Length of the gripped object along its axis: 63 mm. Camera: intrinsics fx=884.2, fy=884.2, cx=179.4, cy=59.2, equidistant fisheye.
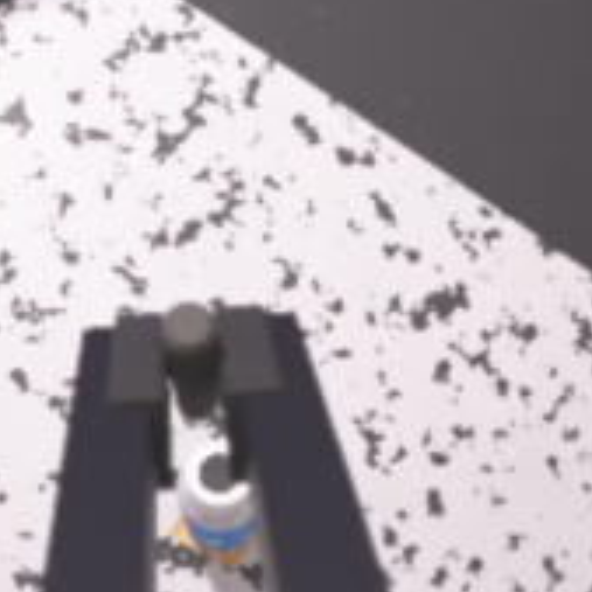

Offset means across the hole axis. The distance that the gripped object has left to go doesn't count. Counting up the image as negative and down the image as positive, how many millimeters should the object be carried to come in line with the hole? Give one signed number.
+2.4 mm
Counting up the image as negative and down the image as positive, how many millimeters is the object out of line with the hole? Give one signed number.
-2.4 mm
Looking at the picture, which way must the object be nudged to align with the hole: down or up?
Down
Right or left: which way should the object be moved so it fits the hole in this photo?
right
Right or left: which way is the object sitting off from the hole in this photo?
left
